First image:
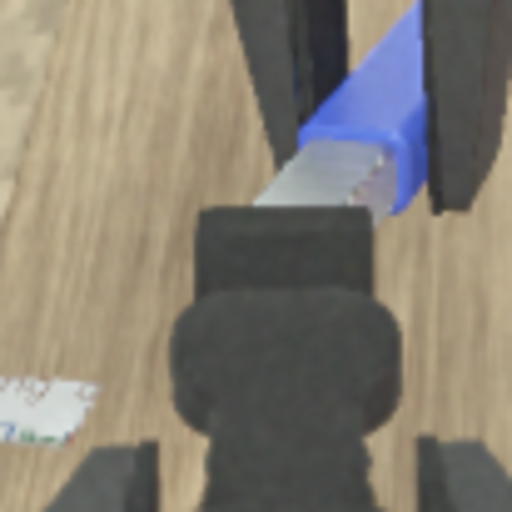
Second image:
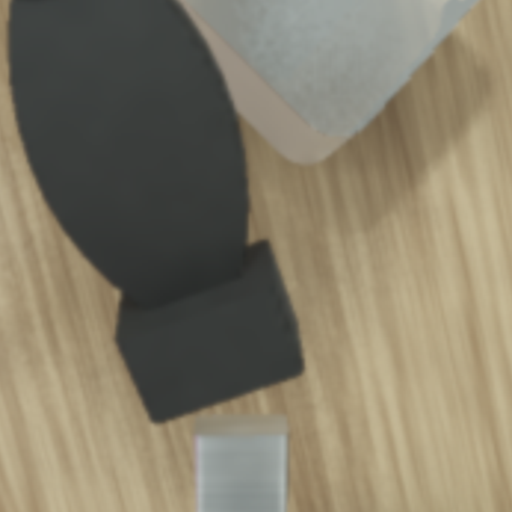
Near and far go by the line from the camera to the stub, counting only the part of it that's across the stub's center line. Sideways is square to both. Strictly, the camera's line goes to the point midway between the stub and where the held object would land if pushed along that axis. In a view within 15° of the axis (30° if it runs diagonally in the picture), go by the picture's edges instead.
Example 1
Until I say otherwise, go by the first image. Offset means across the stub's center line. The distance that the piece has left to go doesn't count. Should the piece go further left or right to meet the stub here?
left
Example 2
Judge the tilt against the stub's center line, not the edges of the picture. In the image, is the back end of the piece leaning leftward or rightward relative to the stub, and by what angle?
Rightward, 10°
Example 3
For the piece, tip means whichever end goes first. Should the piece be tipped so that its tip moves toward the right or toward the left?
Its tip should move toward the right.
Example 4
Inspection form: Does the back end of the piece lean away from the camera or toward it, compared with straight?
The back end leans 19° toward the camera.
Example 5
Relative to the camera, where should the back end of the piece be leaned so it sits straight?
Away from the camera
